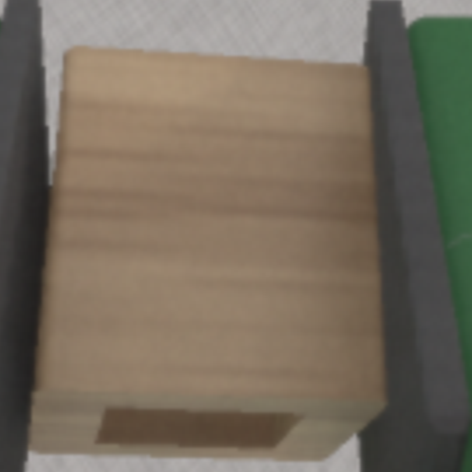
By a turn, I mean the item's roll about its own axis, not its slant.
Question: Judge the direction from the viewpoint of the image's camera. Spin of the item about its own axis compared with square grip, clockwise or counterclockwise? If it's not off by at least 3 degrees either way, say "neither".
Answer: Clockwise
